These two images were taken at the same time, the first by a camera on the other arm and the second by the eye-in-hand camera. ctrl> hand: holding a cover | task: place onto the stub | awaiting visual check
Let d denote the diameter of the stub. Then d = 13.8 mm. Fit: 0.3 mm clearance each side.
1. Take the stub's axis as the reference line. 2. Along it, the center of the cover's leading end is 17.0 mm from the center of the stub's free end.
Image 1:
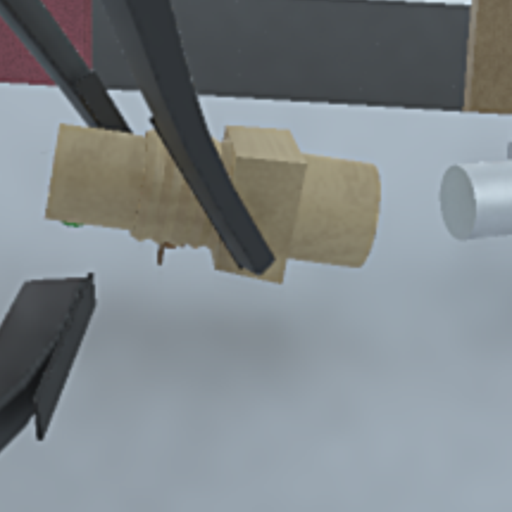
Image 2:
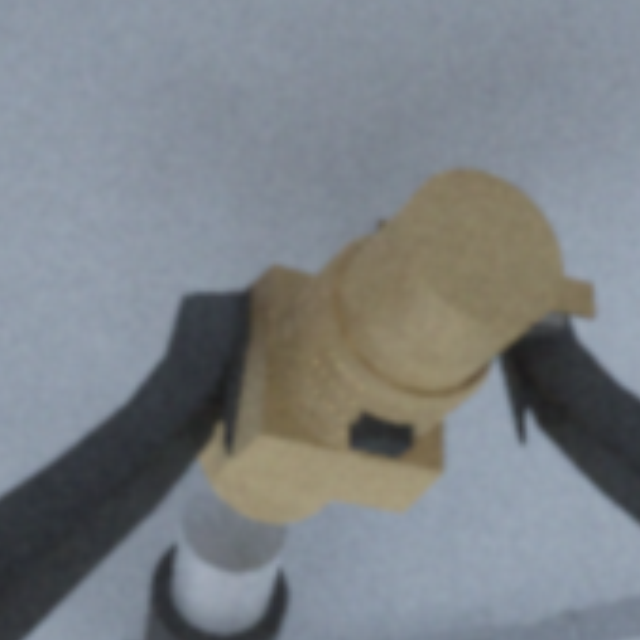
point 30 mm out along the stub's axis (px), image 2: (262, 402)
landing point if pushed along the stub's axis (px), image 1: (450, 207)
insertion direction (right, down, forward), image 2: [-0.24, 0.68, 0.70]
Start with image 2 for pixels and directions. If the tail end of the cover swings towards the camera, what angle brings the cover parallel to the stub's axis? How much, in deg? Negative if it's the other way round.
-7
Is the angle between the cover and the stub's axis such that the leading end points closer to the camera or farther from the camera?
farther
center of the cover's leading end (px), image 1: (366, 215)
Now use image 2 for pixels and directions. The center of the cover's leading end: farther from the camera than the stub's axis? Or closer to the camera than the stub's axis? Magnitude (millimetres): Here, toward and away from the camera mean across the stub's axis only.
2.1 mm farther
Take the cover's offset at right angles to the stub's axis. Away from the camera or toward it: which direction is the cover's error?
Away from the camera.
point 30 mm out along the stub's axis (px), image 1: (303, 218)
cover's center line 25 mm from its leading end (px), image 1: (226, 195)
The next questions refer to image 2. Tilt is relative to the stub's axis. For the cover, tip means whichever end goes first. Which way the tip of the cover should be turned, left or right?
It should be turned to the right.
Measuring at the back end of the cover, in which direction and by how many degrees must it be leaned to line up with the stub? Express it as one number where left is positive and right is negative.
+15°
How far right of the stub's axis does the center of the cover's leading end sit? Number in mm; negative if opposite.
2.1
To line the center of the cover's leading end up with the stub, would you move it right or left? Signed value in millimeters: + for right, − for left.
-2.1
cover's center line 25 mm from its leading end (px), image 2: (353, 371)
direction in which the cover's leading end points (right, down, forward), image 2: [-0.47, 0.50, 0.73]
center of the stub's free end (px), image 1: (457, 202)
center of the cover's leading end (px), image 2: (269, 450)
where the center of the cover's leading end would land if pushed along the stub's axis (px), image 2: (253, 517)
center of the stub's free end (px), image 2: (234, 526)
